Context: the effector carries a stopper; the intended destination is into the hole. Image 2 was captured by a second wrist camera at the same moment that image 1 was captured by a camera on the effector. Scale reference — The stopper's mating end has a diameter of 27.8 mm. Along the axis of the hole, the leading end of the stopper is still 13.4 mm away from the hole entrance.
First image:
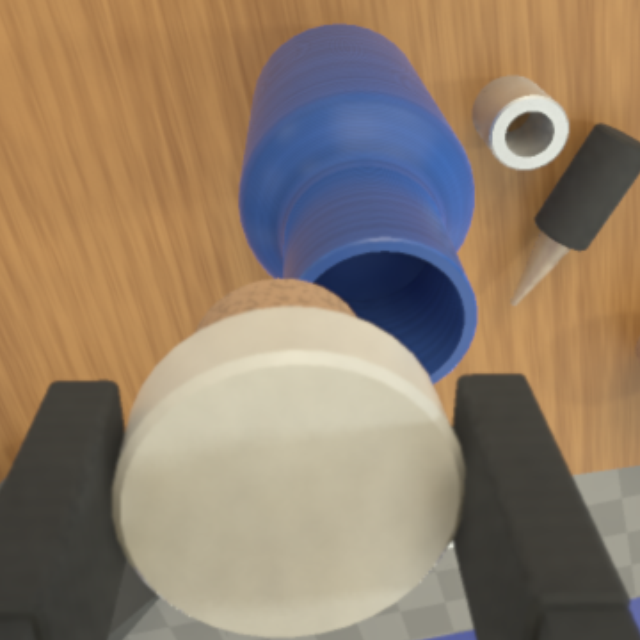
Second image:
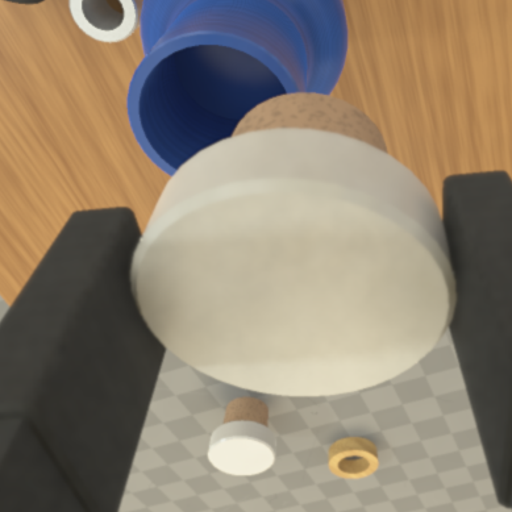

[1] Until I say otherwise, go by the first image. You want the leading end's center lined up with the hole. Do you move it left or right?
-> right
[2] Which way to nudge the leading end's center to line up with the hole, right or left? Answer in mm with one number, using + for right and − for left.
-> 16.5
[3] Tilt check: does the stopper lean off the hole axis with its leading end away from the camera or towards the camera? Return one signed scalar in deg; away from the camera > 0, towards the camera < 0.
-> 4.9
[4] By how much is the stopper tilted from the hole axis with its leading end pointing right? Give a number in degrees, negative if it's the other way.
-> -4.1
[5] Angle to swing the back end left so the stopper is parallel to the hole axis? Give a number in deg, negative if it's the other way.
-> 4.1
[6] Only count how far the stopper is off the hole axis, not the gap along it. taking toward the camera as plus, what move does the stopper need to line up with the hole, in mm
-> -4.9 mm
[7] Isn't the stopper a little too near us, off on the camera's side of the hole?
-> Yes
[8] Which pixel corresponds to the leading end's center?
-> (278, 358)
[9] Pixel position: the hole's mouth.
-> (380, 324)
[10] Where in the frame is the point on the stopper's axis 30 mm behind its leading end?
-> (292, 508)
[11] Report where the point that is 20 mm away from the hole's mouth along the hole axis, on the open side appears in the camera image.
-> (396, 406)
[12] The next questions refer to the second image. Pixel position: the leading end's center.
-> (308, 163)
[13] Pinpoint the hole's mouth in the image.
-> (216, 119)
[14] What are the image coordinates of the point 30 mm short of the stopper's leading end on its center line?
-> (292, 308)
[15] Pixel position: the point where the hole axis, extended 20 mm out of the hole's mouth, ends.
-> (196, 175)
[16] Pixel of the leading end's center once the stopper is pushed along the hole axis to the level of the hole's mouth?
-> (309, 127)
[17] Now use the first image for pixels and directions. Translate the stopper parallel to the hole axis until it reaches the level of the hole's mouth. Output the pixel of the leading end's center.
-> (279, 308)
